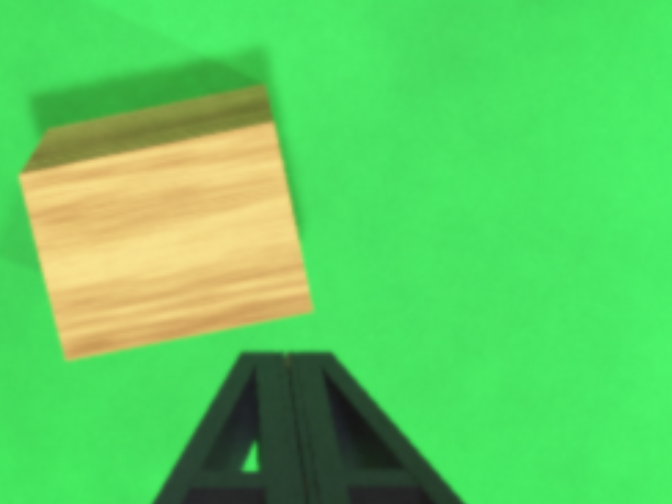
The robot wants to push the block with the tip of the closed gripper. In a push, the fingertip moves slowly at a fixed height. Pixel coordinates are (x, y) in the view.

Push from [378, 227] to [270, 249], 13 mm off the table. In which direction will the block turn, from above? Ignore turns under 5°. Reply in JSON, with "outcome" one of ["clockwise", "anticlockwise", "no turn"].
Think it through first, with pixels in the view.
In the view, it goes mostly left.
The center of mass is at [171, 214]. Projected to the push's height, it's at [173, 200].
The push's line passes below the center of mass.
Pushing left, below the center of mass, turns it clockwise.
Answer: {"outcome": "clockwise"}
